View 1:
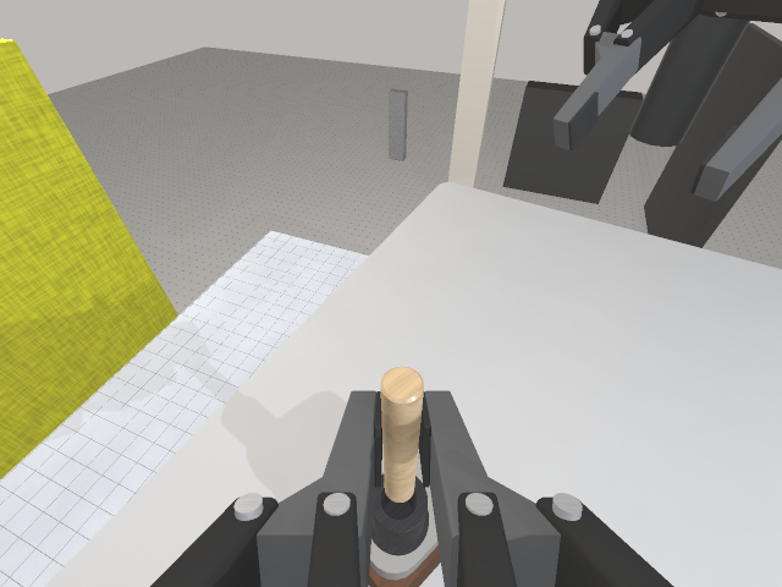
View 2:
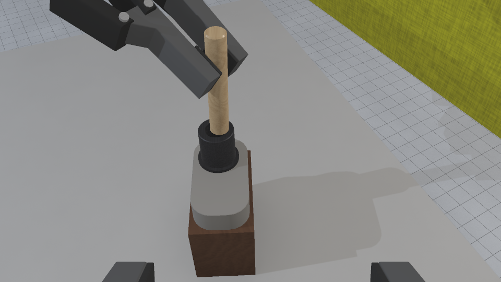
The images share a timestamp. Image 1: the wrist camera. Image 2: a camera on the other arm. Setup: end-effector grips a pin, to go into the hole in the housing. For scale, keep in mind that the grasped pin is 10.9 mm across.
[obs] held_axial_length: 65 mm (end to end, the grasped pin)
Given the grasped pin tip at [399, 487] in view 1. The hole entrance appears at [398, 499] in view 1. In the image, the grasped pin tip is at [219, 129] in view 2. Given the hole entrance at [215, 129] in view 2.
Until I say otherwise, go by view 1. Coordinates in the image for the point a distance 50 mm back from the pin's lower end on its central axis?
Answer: [401, 414]
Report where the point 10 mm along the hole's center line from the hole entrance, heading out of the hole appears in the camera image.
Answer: [399, 489]
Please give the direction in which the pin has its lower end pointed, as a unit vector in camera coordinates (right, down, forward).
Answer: [0.00, 0.75, 0.67]
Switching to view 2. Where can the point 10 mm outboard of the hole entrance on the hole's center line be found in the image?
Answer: [214, 116]
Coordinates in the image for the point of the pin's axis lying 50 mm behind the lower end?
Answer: [216, 57]
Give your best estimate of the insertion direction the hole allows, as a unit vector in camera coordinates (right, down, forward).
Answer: [0.02, 0.71, 0.71]
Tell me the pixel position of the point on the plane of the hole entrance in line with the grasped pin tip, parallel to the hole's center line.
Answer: [219, 132]
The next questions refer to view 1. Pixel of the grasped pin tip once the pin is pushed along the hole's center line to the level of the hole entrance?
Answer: [399, 489]
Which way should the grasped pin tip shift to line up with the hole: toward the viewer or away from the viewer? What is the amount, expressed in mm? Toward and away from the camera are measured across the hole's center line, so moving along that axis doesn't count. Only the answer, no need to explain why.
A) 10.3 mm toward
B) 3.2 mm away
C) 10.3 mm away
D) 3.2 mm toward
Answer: D
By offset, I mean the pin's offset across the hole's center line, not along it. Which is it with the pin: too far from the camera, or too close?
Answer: Too far from the camera, 3.2 mm.
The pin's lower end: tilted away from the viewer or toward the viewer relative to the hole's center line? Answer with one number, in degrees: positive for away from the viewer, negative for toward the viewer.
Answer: -3
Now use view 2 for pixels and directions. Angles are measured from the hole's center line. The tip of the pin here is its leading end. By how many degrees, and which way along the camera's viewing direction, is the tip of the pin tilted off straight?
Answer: 2° away from the camera
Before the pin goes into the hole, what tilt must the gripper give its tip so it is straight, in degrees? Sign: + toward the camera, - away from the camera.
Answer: +2°
